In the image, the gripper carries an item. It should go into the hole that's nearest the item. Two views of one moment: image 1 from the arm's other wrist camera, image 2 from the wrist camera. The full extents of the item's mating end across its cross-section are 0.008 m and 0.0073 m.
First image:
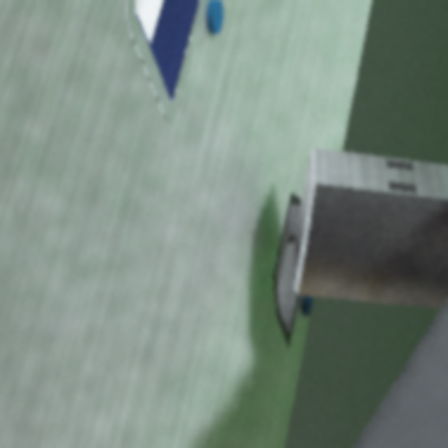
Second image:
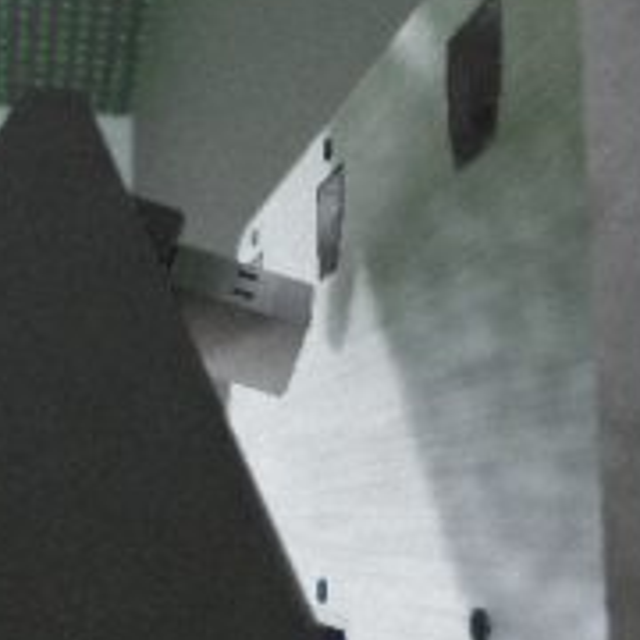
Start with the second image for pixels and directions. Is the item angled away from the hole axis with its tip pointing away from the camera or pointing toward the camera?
toward
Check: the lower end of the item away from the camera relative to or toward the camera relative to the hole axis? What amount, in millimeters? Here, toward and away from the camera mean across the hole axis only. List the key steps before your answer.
The second image: tip at x=300, y=344, hole at x=329, y=224
The first image: tip at x=302, y=215, hole at x=291, y=262
Let g be the gap along the axis, d the offset away from the second image's camera, and s the offset downward in the second image
s ≈ 10.0 mm
In the second image it looks 1.6 mm out along the axis: 0.98 g + 0.21 d - 0.01 s = 1.6
In the first image it looks -3.1 mm across the axis (down is positive): -0.79 d - 0.61 s = -3.1
Solving: g = 2.5 mm, d = -3.8 mm
Final answer: toward, 3.8 mm
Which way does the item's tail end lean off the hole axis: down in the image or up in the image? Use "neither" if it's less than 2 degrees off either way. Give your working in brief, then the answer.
Tip at x=300, y=344
10 mm back along its center line: x=182, y=307
If it were straight, that would be at x=177, y=337
The difference has a component of 29.1 px up in the image
At about 12.51 px/mm, that's 29.1 / 12.51 = 2.3 mm
Its tail end leans asin(2.3 / 10) = 13° that way, so its tip points down in the image
Final answer: up
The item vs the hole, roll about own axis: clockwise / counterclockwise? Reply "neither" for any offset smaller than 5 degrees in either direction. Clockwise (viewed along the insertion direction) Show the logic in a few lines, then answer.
Across its tip, its midline runs from x=288, y=382 to x=314, y=305
Matched to the hole, that would run from x=288, y=388 to x=312, y=302
So it's rolled about 36° clockwise
Final answer: clockwise
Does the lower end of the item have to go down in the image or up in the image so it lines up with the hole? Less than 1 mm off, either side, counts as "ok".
up
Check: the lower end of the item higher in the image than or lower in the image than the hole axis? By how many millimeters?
lower, 10.0 mm
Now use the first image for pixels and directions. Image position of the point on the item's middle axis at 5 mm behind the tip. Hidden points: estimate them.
x=380, y=224
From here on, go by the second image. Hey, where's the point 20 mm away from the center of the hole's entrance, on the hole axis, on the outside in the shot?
x=92, y=207
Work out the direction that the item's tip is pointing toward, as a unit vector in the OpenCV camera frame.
[0.95, 0.29, -0.06]
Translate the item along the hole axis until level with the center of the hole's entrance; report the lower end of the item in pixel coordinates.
x=332, y=346
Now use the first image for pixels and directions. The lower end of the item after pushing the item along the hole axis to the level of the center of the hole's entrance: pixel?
x=261, y=212
